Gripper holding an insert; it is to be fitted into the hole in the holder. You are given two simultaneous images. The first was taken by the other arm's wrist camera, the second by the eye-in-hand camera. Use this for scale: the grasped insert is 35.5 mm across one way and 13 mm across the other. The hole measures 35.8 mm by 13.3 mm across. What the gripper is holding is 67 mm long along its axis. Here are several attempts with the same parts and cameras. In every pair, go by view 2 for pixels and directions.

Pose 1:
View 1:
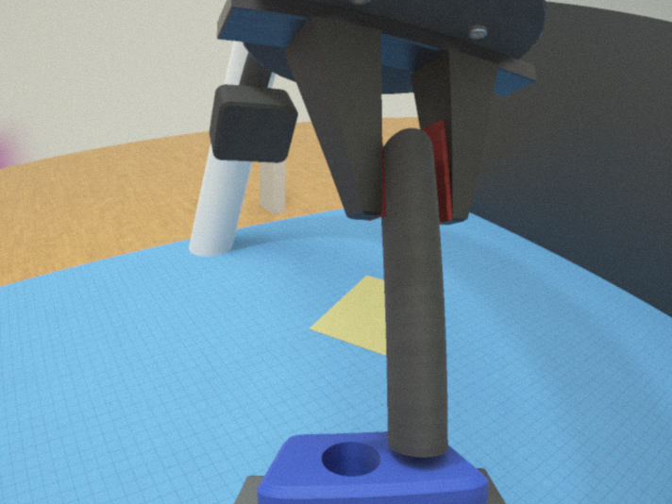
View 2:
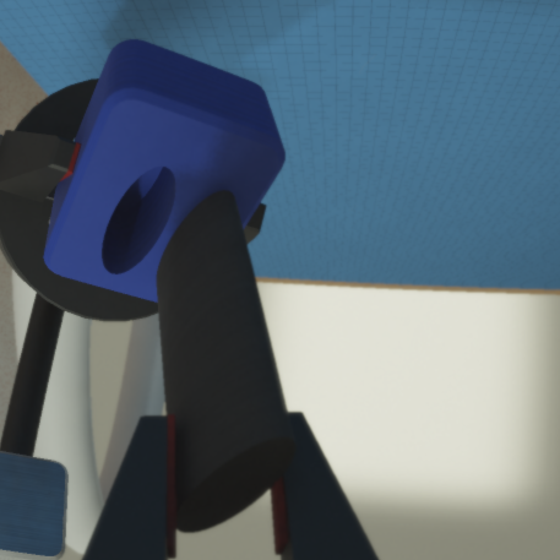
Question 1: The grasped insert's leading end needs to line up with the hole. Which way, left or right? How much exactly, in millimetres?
left, 14 mm

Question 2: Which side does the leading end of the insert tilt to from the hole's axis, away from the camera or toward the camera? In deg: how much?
away, 2.2°

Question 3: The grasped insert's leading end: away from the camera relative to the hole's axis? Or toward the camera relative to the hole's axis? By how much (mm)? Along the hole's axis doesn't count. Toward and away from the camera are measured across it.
away, 6 mm

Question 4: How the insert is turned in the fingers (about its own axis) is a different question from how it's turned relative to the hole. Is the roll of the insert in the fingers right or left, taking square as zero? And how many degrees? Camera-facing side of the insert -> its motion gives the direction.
right, 27.1°

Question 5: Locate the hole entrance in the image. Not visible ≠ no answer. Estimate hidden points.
[137, 224]

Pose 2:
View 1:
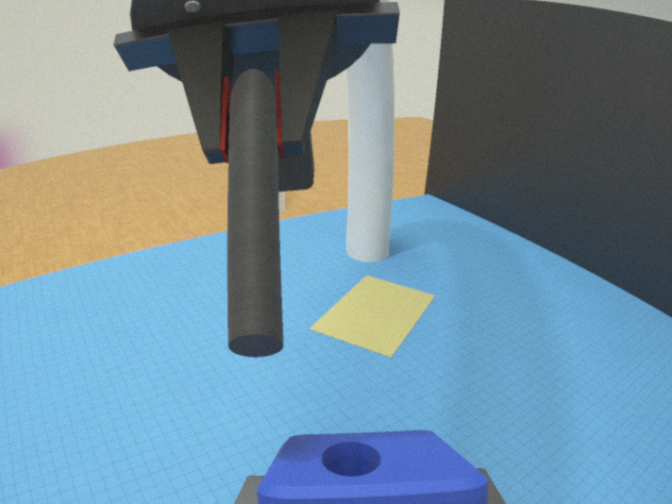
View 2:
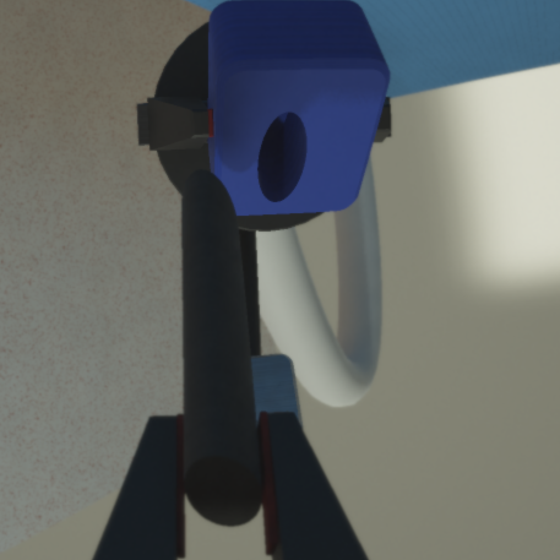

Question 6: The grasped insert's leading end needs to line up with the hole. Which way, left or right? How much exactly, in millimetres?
right, 20 mm

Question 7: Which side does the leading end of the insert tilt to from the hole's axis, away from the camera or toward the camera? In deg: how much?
away, 8.2°

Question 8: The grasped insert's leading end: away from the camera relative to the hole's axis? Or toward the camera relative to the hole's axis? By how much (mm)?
toward, 8 mm

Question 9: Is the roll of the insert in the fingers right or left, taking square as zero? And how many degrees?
left, 8.4°

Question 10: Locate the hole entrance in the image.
[282, 160]
